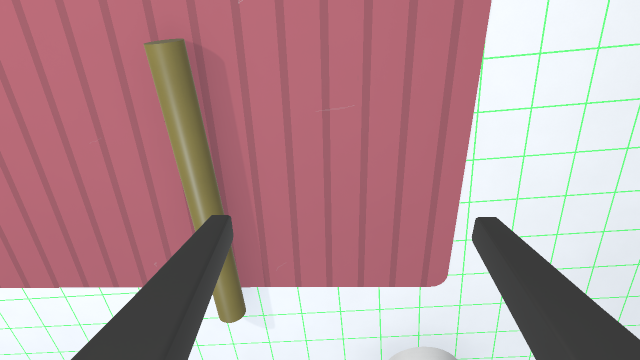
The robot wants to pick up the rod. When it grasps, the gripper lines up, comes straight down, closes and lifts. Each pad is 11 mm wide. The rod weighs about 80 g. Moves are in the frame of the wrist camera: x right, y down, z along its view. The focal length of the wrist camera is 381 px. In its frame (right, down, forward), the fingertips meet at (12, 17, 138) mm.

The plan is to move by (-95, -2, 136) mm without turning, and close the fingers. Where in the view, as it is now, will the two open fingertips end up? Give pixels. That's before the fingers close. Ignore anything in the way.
(143, 200) and (263, 201)

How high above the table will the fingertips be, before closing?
11 mm

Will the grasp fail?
No.
